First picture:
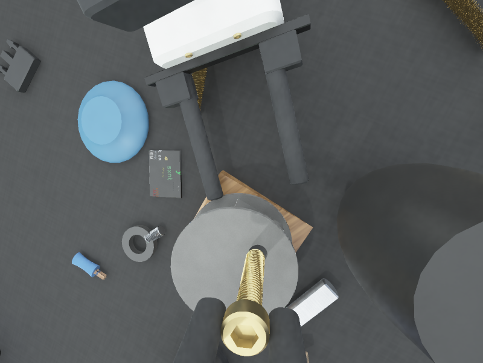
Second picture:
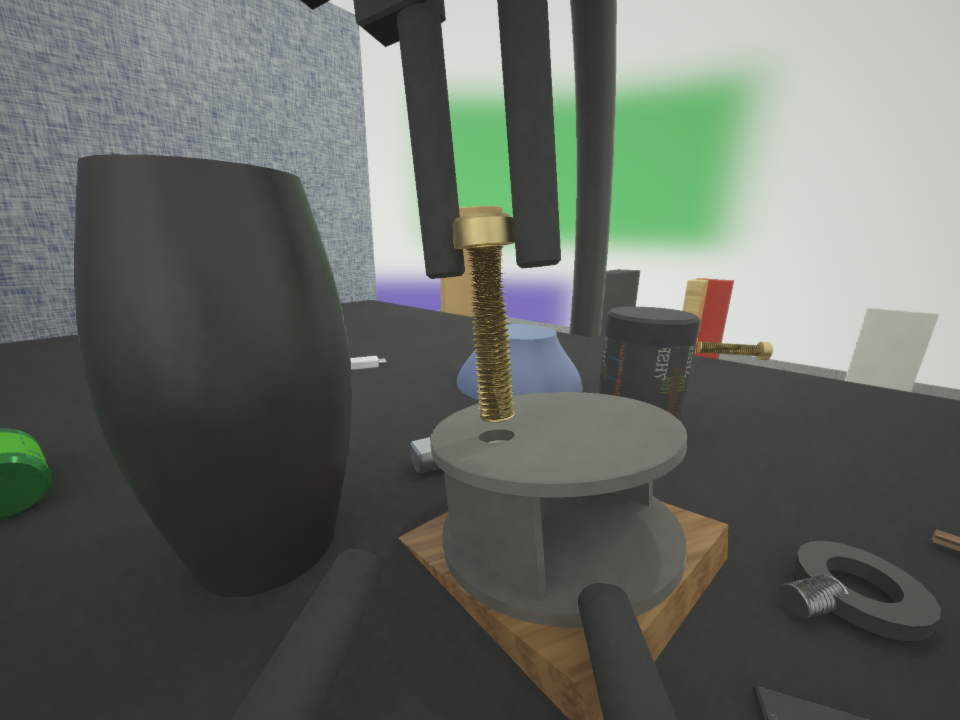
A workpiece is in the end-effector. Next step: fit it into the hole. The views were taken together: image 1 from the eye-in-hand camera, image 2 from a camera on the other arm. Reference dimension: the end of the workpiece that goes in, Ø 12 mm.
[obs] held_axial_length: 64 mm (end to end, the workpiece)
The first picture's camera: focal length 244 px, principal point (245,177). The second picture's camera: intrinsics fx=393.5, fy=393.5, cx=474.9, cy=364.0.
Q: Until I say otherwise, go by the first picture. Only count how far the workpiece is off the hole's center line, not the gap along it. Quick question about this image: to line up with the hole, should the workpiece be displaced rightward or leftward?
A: It should be displaced rightward.

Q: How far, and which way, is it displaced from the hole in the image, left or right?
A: 1.3 mm left

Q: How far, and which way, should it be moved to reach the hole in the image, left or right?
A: 1.3 mm right

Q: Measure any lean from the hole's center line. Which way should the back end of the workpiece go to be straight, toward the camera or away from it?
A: Away from the camera, by 2°.

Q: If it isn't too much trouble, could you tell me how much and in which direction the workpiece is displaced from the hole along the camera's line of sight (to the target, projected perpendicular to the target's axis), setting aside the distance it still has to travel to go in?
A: 1.2 mm toward the camera

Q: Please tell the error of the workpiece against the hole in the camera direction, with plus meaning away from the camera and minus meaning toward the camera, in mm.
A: -1.2 mm
